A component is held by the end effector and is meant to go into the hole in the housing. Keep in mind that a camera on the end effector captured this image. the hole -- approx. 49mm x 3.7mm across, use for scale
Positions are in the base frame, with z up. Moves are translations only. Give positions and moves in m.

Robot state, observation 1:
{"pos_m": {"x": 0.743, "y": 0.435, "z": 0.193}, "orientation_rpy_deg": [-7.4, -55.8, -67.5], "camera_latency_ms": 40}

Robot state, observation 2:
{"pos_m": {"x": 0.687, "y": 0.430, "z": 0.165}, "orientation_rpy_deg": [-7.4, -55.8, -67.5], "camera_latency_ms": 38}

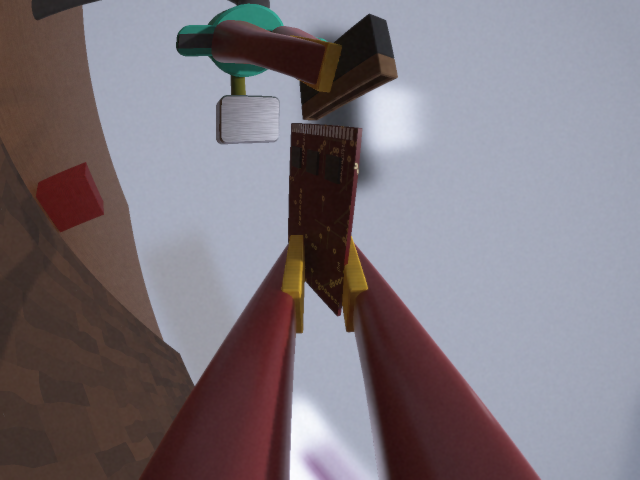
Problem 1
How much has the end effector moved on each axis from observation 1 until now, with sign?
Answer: {"x": -0.056, "y": -0.005, "z": -0.028}

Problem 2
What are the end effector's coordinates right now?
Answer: {"x": 0.687, "y": 0.430, "z": 0.165}
